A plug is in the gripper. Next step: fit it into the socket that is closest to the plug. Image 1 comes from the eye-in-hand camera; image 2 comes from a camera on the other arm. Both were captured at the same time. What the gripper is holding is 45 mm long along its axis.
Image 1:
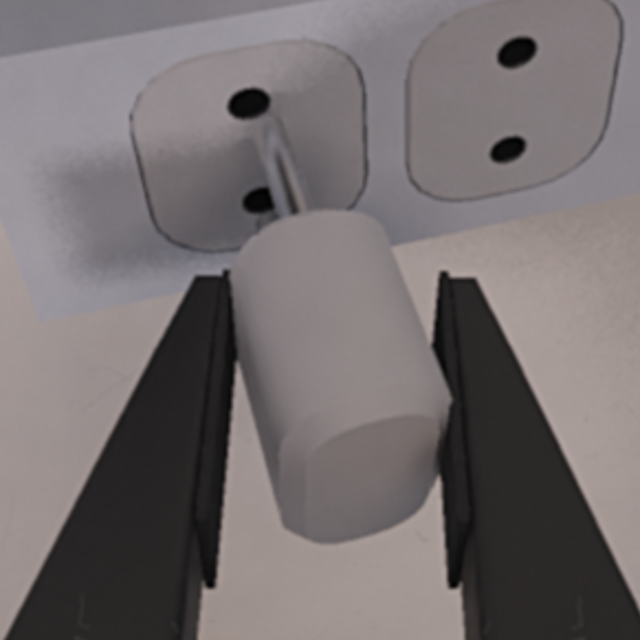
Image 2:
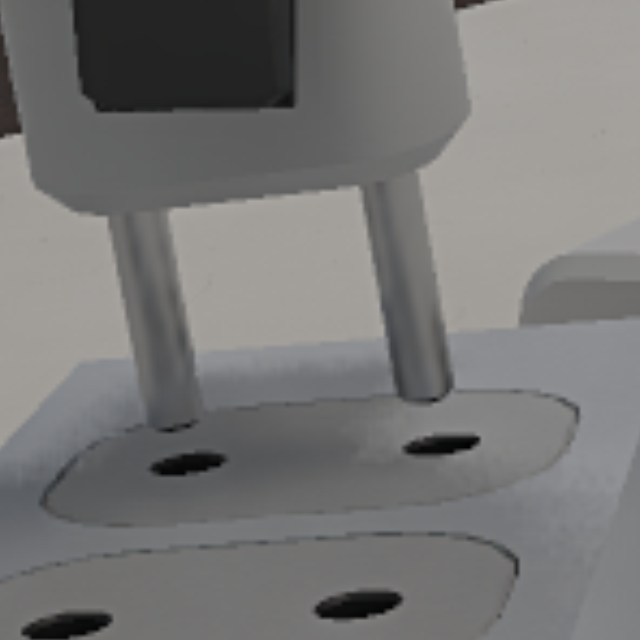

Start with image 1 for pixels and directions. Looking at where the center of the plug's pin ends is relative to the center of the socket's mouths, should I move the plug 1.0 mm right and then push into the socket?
Not yet. That move goes the wrong way. Swing the plug's rear end 2.7 deg left and 3.1 deg to the near side, pivoting on its leading end. Roll it 3.2 deg counterclockwise, as seen from its rear end. Shift the plug 1.0 mm left. Then push it straight in.
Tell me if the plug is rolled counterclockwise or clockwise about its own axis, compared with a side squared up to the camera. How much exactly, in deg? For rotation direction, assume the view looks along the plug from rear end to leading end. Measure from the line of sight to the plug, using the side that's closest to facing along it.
10.7 deg clockwise
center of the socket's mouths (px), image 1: (255, 154)
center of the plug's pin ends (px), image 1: (268, 174)
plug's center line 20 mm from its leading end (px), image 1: (308, 294)
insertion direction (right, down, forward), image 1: [-0.25, -0.67, 0.70]
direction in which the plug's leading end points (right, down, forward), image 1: [-0.30, -0.70, 0.65]
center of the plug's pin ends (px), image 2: (301, 411)
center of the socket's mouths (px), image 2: (314, 454)
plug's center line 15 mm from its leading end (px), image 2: (265, 215)
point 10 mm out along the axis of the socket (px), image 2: (299, 322)
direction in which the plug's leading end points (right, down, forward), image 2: [0.15, 0.97, 0.20]
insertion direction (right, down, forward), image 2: [0.10, 0.98, 0.15]
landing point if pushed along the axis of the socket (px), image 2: (306, 458)
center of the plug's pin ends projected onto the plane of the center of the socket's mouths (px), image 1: (263, 154)
